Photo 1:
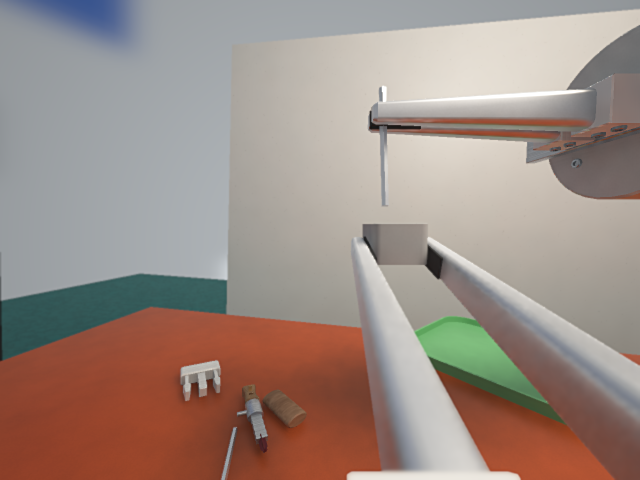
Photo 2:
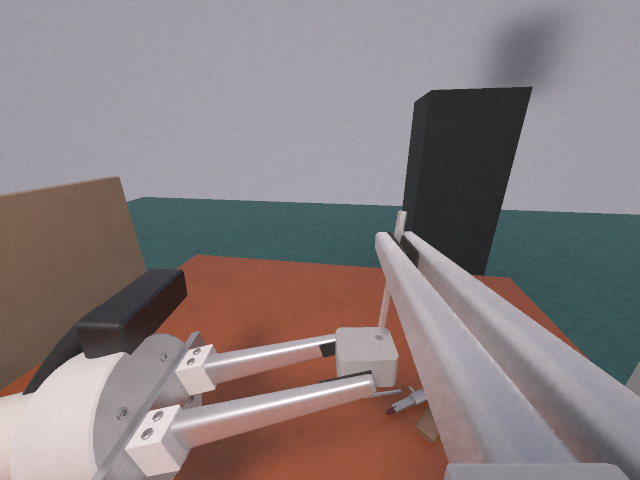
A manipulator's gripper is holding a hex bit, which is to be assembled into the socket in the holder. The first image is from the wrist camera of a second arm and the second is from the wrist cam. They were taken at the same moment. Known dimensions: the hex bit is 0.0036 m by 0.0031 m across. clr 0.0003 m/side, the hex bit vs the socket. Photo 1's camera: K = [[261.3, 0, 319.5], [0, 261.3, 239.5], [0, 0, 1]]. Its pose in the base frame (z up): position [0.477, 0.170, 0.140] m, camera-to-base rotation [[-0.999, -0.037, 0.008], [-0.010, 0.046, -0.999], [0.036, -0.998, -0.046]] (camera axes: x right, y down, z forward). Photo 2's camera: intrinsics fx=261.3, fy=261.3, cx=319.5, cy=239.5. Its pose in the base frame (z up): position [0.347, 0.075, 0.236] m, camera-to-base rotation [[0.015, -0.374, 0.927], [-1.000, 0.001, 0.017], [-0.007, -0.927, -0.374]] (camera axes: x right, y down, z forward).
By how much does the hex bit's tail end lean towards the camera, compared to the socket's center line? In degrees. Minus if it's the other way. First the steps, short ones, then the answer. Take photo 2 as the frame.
If it were straight, the hex bit would be seen about 53° from end-on
It's seen about 55° from end-on
Its tail end leans 55 - 53 = 2° farther from the camera, so its leading end points closer to the camera
Answer: -2
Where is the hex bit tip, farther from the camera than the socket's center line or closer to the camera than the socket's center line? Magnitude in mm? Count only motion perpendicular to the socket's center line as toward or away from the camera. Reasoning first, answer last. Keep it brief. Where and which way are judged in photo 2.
Photo 2: leading end at (381, 326), socket at (379, 336)
Photo 1: leading end at (385, 206), socket at (379, 224)
Let g be the gap along the axis, d the offset away from photo 2's camera, and s the offset to the right in photo 2
s ≈ 0.7 mm
In photo 2 it looks 4.8 mm out along the axis: 0.77 g + 0.63 d = 4.8
In photo 1 it looks 2.5 mm across the axis (right is positive): -1.0 d + 0.04 s = 2.5
Solving: g = 8.3 mm, d = -2.5 mm
Answer: Closer, 2.5 mm
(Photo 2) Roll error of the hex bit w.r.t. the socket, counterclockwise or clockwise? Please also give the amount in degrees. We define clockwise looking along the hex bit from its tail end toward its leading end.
Hard to tell from this view: probably between 34 deg clockwise and 2 deg clockwise. A closer look or another angle would help.
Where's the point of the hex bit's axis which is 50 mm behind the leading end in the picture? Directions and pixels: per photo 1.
(382, 100)
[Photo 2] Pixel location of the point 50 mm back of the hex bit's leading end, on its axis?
(400, 225)
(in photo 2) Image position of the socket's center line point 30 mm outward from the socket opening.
(383, 283)
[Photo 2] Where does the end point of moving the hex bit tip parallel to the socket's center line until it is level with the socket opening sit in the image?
(380, 340)
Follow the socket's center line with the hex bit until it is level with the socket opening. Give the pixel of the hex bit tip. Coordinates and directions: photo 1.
(384, 224)
